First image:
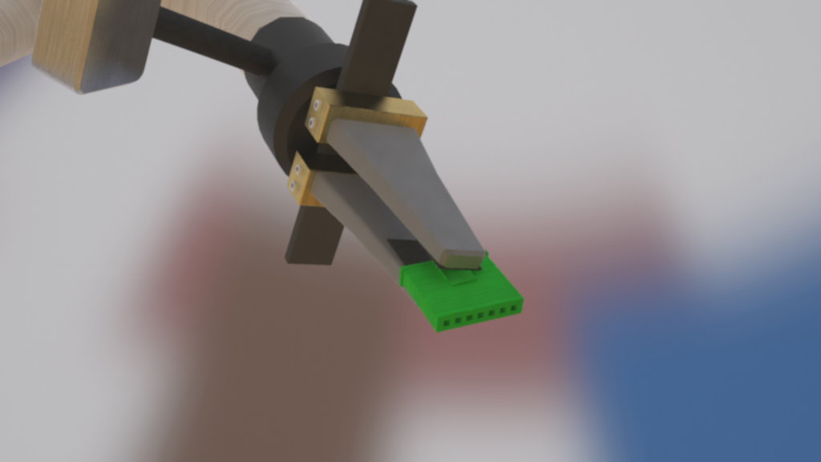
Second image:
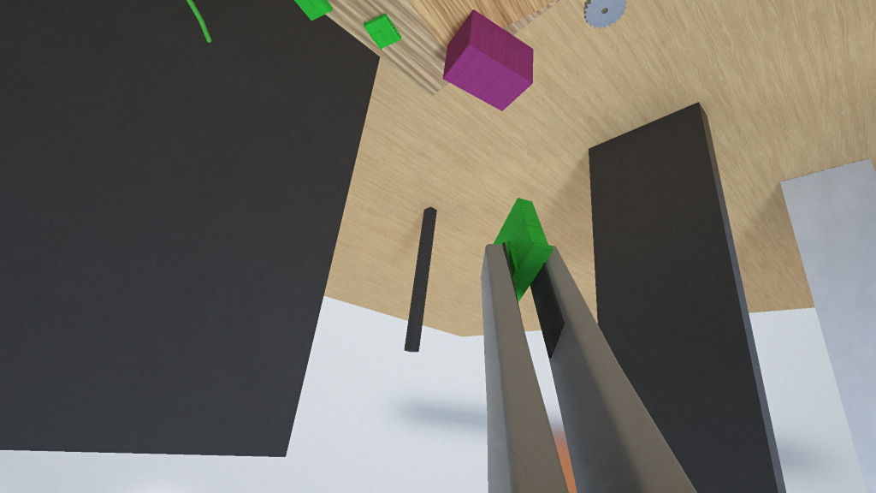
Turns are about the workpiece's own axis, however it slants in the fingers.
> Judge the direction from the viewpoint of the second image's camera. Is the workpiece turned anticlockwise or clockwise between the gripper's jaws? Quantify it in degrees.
15 deg clockwise

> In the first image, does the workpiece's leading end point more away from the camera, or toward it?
toward

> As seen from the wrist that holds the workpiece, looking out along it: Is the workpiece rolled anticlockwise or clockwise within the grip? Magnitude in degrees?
15 deg clockwise

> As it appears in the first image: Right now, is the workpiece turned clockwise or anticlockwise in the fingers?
anticlockwise

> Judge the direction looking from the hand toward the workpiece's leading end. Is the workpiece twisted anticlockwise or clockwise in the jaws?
clockwise
